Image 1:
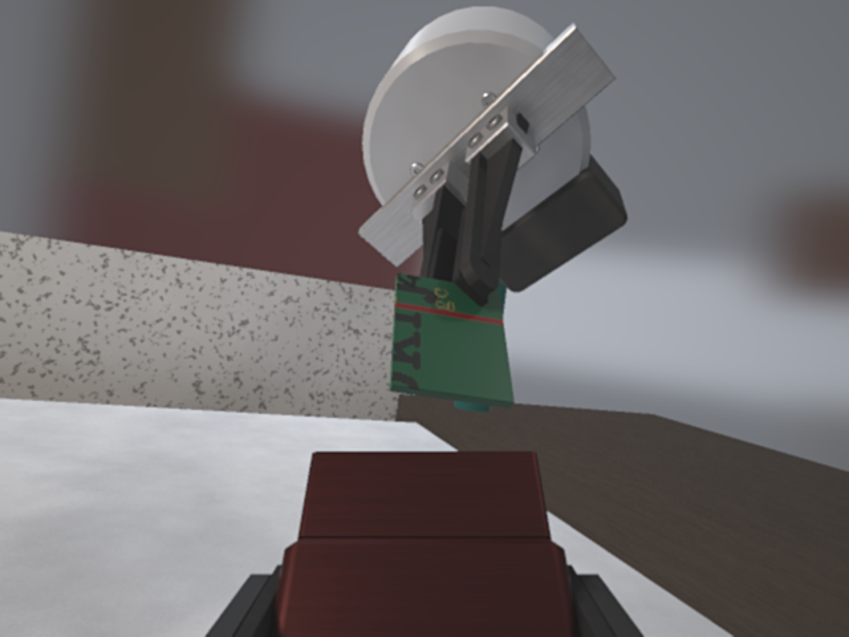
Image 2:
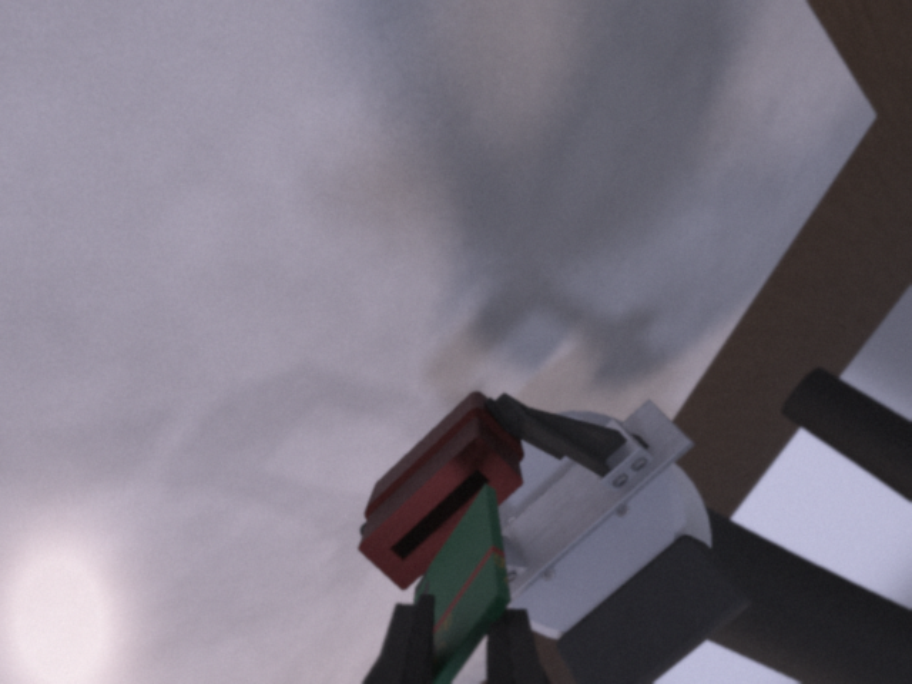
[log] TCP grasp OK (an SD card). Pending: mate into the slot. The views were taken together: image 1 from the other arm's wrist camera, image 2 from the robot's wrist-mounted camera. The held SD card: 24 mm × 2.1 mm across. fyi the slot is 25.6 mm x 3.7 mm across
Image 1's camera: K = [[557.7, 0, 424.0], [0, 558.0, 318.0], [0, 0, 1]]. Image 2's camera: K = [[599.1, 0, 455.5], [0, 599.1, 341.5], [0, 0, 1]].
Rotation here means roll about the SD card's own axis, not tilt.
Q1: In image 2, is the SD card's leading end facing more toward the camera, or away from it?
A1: away

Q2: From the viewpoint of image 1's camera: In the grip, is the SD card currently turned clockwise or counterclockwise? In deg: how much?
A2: counterclockwise, 31°

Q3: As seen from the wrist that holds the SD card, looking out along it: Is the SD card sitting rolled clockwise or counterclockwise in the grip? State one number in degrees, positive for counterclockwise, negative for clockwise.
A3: -31

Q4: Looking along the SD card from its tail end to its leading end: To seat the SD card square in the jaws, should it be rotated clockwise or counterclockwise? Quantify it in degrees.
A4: counterclockwise, 31°

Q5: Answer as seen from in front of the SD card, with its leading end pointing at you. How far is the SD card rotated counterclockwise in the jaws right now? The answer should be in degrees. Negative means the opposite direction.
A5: 31
